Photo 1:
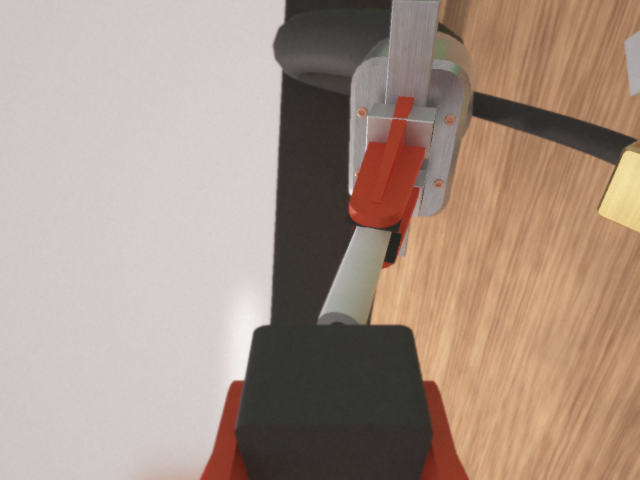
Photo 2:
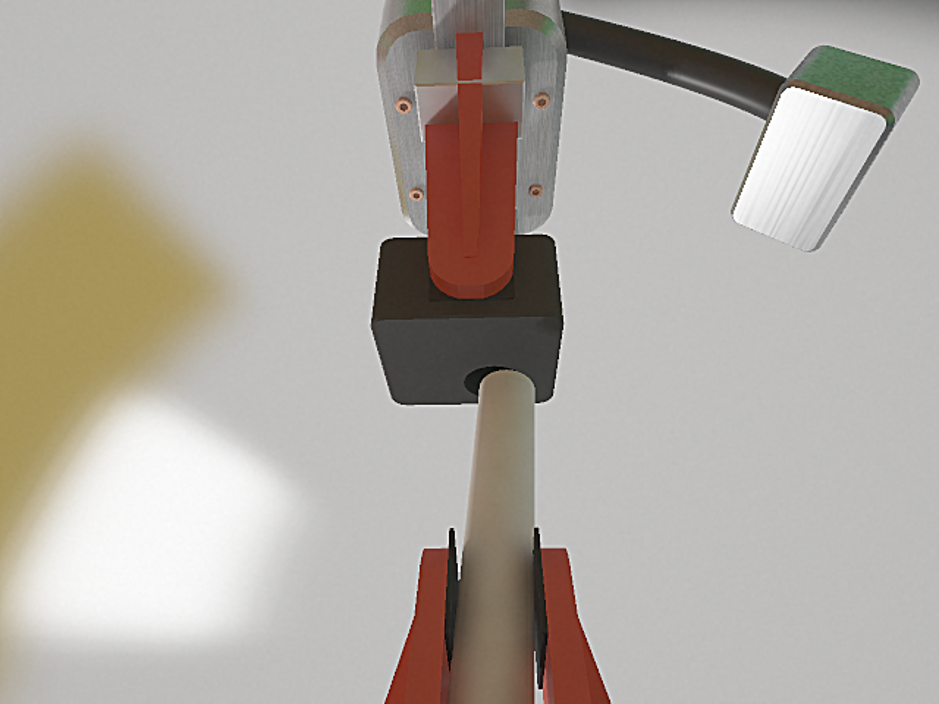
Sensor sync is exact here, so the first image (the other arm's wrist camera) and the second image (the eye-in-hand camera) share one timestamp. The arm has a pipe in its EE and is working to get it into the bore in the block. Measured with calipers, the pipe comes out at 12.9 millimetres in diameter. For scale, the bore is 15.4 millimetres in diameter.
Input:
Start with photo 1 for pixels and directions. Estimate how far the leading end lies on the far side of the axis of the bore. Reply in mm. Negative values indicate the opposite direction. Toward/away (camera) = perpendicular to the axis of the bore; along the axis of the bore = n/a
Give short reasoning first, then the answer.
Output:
Photo 1: leading end at (339, 329), bore at (302, 362)
Photo 2: leading end at (507, 390), bore at (493, 382)
Let g be the gap along the axis, d the offset away from photo 1's camera, and s the offset to the right in photo 1
s ≈ 9.9 mm
In photo 1 it looks 9.1 mm out along the axis: 0.82 g - 0.57 d + 0.03 s = 9.1
In photo 2 it looks 3.0 mm across the axis (right is positive): -1.0 d - 0.03 s = 3.0
Solving: g = 8.4 mm, d = -3.3 mm
Answer: -3.3
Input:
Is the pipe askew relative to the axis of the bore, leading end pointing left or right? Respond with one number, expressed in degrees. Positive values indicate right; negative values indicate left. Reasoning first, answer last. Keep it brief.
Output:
Leading end at (339, 329)
30 mm back along its center line: (362, 264)
If it were straight, that would be at (337, 257)
The difference has a component of 24.4 px right
At about 3.03 px/mm, that's 24.4 / 3.03 = 8.1 mm
Its rear end leans asin(8.1 / 30) = 16° that way, so its leading end points left
Answer: -16
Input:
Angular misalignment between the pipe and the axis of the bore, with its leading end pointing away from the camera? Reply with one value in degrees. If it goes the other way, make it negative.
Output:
-4
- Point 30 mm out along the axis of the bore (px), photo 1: (306, 282)
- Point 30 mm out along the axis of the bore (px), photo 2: (496, 495)
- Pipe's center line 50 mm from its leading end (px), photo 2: (496, 594)
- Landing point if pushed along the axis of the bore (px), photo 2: (506, 360)
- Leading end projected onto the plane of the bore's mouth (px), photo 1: (340, 355)
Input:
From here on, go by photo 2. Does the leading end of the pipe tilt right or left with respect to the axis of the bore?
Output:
Right
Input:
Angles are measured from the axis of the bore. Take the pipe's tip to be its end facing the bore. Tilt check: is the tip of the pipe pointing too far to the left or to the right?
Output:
right
